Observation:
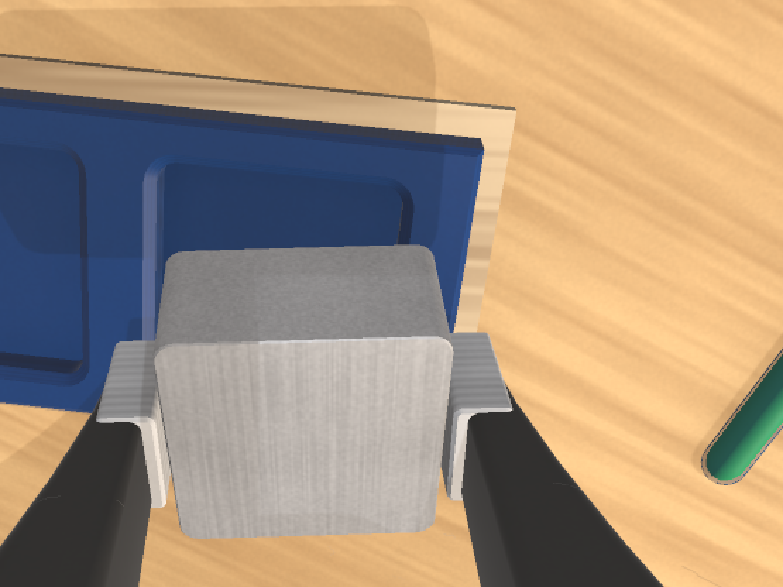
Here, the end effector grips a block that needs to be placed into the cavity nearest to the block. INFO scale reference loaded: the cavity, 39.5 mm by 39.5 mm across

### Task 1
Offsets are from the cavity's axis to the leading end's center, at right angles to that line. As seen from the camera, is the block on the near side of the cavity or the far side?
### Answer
far

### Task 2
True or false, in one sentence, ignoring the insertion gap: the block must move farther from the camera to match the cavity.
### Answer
False, it must not move farther from the camera.

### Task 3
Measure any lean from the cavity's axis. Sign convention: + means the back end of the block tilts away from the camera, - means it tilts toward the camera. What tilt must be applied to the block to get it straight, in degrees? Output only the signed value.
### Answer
-13.8

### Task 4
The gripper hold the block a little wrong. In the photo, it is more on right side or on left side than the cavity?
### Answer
Right side

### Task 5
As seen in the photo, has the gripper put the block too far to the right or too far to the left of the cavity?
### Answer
It has put it too far to the right.

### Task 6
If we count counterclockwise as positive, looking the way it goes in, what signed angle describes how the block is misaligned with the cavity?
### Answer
5.4°

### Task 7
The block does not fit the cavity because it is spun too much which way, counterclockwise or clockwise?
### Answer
counterclockwise

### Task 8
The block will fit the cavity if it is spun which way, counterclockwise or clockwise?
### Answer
clockwise

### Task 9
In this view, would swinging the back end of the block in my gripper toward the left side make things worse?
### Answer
No

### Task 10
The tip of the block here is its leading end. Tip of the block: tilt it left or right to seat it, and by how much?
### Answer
Right by 10.5°
